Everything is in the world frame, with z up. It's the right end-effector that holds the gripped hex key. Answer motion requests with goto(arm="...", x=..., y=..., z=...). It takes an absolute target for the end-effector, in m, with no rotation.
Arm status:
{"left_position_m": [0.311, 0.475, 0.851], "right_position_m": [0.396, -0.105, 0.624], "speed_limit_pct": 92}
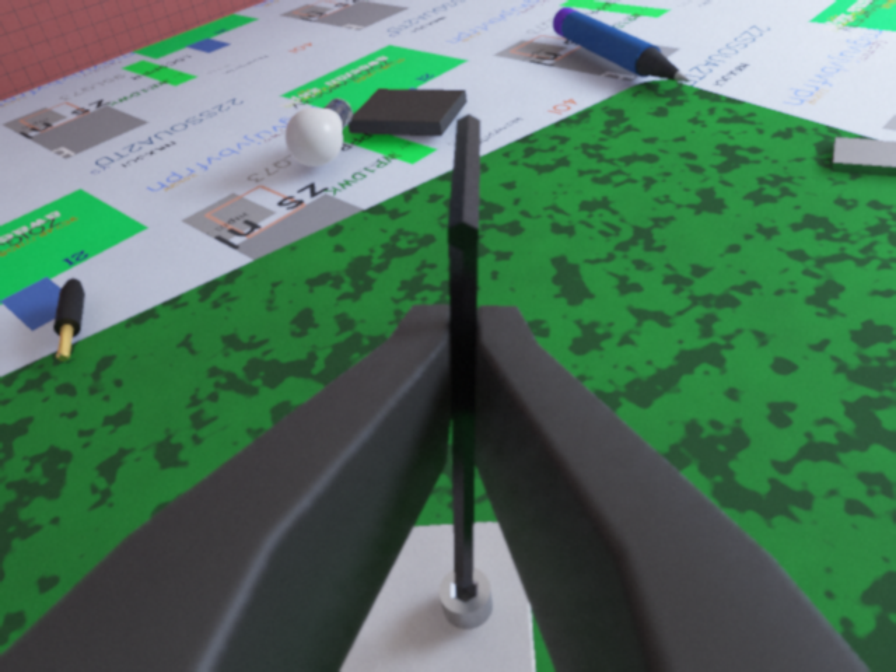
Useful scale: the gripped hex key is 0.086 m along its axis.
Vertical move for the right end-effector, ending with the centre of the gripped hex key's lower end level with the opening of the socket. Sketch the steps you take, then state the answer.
Now at [0.396, -0.105, 0.624]
Move by [0.000, 0.000, -0.004]
x: 0.396 + 0.000 = 0.396
y: -0.105 + 0.000 = -0.105
z: 0.624 - 0.004 = 0.620
So: goto(arm="right", x=0.396, y=-0.105, z=0.620)
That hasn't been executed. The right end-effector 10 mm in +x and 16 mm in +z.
goto(arm="right", x=0.406, y=-0.105, z=0.640)
